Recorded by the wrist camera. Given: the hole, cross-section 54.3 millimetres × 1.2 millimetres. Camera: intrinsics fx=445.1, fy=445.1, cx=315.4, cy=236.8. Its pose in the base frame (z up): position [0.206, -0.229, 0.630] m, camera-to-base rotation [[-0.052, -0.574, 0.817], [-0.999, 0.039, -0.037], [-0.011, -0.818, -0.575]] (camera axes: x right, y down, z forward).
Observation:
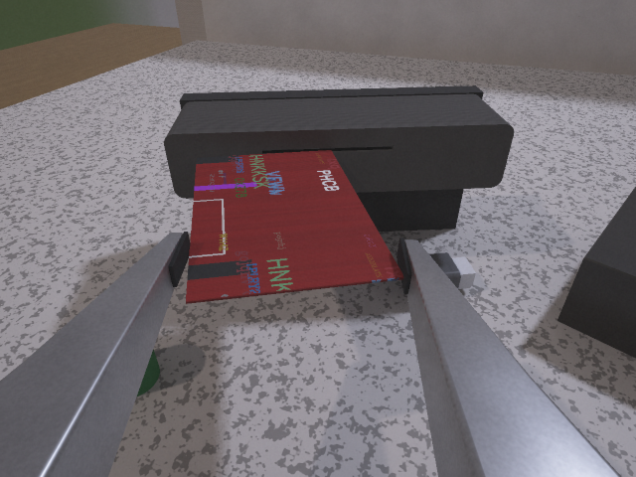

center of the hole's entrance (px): (327, 150)
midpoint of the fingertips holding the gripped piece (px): (293, 244)
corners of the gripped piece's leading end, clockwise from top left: (200, 157), (327, 150), (327, 152), (200, 159)
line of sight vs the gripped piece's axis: 23 degrees
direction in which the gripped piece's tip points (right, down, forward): [-0.19, -0.54, 0.82]
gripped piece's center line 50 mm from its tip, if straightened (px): (259, 222)
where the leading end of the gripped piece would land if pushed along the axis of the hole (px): (266, 149)
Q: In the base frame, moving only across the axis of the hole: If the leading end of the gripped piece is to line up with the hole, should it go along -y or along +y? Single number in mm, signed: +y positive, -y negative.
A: -25.4
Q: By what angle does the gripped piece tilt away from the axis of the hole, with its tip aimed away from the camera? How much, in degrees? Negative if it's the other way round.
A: 2
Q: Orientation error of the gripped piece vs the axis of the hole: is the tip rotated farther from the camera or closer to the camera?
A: farther
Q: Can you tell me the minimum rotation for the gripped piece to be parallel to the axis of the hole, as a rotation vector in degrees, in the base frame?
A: [0, -2, -8]
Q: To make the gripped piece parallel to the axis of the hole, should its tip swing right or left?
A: right
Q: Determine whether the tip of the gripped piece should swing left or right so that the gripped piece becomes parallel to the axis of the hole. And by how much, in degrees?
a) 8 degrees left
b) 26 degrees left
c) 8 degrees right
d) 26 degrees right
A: c
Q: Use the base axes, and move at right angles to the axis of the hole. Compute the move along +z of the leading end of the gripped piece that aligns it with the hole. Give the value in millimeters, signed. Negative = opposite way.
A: -1.3
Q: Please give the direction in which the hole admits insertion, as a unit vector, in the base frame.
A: [1.00, 0.00, 0.00]
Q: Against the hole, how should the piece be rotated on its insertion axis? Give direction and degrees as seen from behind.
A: Anticlockwise 2°
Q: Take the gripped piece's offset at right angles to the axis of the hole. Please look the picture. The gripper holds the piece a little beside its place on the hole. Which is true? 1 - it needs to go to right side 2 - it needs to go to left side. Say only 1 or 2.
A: 1
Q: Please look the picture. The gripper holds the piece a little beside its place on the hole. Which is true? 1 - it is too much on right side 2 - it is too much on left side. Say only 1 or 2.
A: 2
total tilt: 8 degrees
